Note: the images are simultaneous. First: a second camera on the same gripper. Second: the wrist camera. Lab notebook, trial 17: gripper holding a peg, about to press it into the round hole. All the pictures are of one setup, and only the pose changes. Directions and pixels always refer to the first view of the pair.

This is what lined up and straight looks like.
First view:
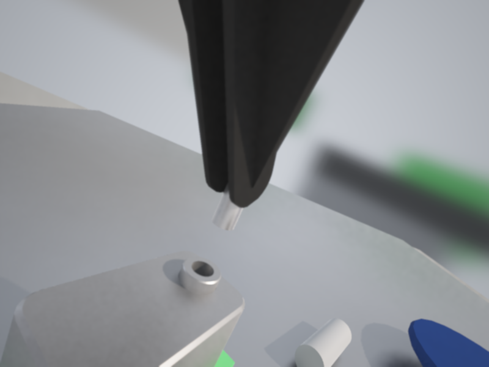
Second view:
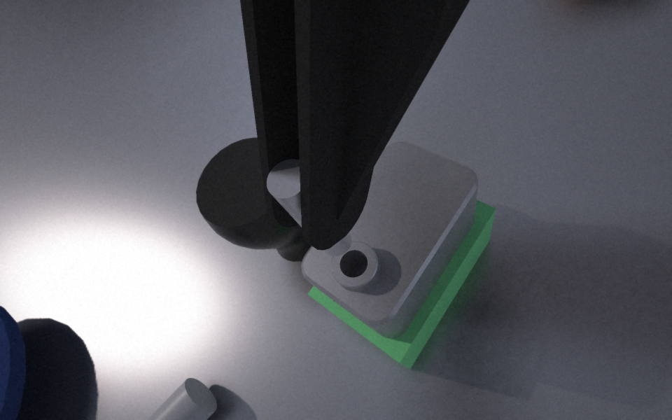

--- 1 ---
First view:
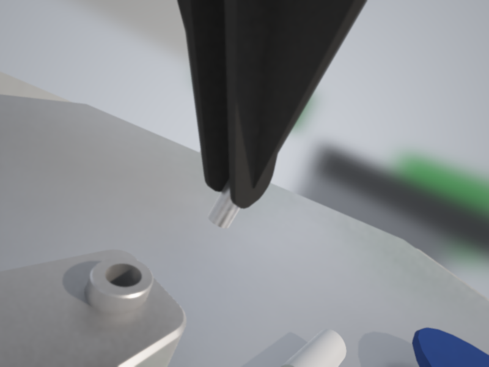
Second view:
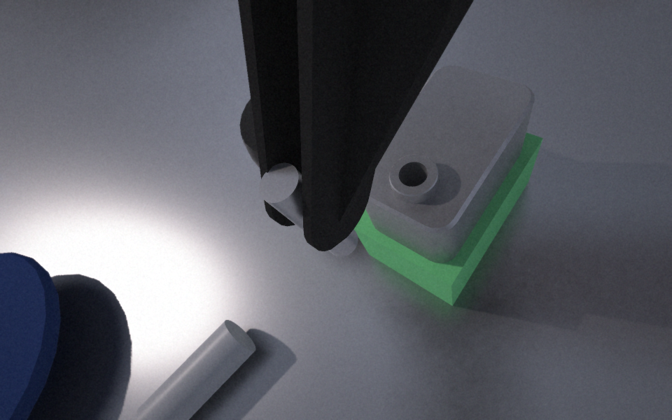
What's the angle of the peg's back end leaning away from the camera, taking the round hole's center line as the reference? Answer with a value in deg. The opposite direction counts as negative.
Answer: 0

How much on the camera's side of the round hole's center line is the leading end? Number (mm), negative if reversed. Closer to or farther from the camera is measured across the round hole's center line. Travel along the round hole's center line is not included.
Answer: -25

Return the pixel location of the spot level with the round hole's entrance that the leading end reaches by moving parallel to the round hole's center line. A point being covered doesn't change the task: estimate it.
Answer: (205, 250)

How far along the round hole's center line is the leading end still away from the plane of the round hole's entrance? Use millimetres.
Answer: 13 mm

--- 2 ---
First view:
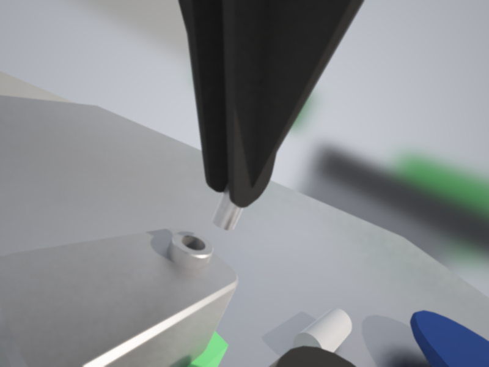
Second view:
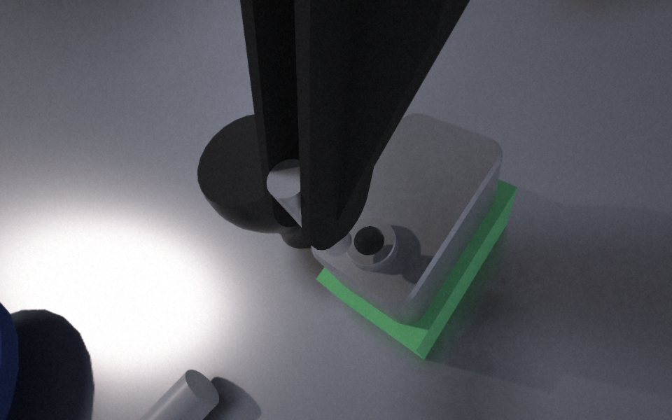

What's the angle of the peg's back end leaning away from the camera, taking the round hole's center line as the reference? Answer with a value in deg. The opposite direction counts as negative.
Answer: 0

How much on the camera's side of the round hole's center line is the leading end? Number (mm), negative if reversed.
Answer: -4

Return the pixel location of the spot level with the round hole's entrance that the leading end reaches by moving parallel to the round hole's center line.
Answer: (213, 245)

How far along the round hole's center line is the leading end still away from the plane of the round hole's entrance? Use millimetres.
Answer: 10 mm

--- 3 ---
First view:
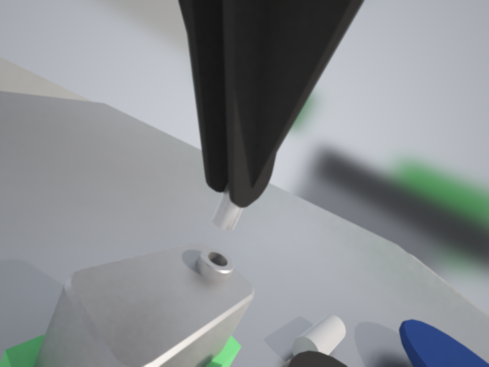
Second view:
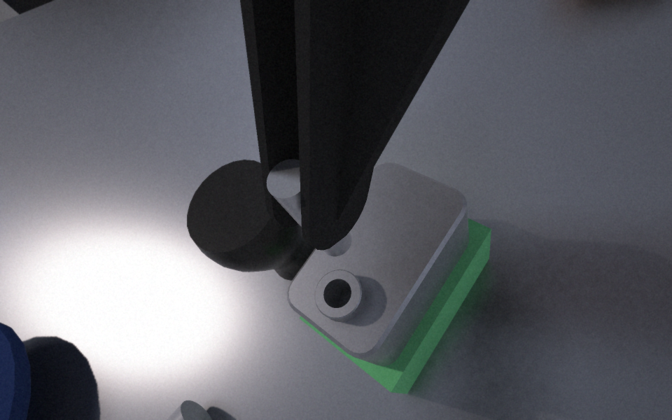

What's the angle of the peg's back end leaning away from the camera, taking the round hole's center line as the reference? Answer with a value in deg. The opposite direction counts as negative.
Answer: 0

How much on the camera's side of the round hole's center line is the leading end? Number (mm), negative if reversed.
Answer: 10

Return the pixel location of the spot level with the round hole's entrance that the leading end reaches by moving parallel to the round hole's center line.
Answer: (201, 266)

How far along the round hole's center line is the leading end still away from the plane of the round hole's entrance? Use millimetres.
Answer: 19 mm
